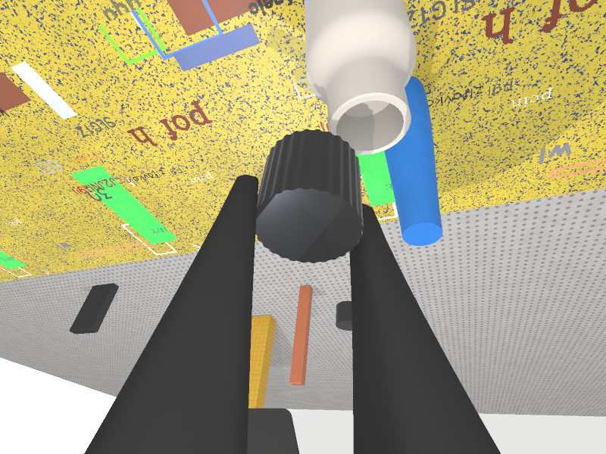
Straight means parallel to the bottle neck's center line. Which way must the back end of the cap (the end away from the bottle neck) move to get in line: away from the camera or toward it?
Away from the camera
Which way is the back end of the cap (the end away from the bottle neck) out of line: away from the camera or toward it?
Toward it
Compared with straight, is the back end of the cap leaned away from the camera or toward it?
Toward the camera
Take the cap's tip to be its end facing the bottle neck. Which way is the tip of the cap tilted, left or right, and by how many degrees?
Right, 2.9 degrees
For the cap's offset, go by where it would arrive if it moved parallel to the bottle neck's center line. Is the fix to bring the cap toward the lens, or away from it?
Toward the lens, 6.5 mm.
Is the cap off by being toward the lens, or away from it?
Away from the lens, 6.5 mm.
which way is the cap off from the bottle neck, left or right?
left
